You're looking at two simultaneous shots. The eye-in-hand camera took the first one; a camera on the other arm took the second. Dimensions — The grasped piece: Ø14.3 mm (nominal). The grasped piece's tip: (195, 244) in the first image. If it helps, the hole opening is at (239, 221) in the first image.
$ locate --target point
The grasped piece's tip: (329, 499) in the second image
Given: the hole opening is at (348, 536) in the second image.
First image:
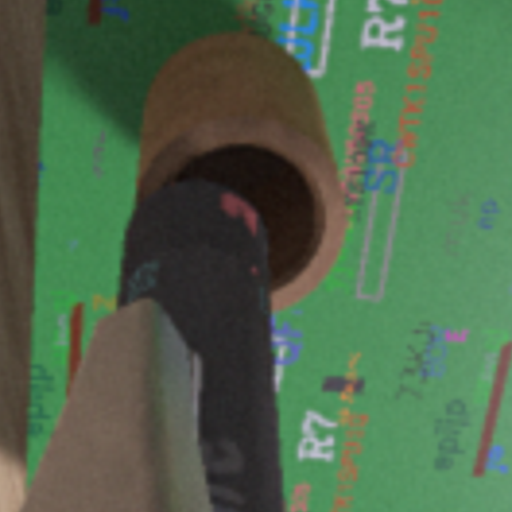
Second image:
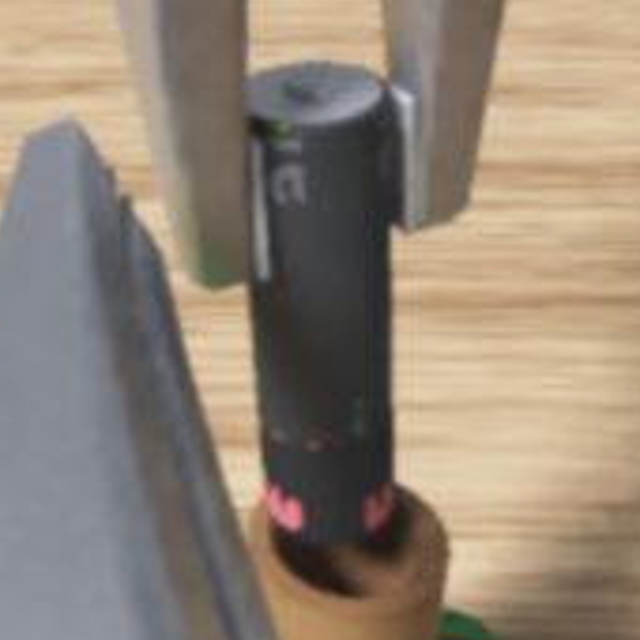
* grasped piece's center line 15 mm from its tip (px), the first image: (193, 322)
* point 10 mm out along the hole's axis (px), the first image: (242, 260)
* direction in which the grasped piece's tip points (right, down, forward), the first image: [0.00, -0.58, 0.81]
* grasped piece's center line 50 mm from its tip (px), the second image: (310, 90)
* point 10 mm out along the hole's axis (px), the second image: (356, 466)
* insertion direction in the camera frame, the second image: [0.02, 0.86, 0.51]
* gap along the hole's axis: 0.8 mm
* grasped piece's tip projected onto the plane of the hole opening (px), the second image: (328, 504)
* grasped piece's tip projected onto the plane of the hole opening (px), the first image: (195, 241)

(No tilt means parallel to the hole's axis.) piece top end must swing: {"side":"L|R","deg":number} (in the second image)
{"side":"R","deg":6}

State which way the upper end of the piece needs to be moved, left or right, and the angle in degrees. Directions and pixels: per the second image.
Right, 6 degrees

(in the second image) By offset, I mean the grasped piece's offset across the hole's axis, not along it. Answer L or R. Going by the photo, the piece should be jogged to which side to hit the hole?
R

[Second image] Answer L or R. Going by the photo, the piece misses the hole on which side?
L

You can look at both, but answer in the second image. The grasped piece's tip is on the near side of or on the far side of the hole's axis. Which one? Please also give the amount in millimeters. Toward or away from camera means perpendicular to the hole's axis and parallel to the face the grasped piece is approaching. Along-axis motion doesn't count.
far side, 4.3 mm

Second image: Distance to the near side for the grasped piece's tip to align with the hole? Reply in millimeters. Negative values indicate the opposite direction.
4.3

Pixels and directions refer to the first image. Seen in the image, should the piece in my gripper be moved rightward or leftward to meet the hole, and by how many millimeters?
Rightward, 4.5 mm

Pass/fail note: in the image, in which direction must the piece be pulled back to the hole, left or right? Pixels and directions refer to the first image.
Right
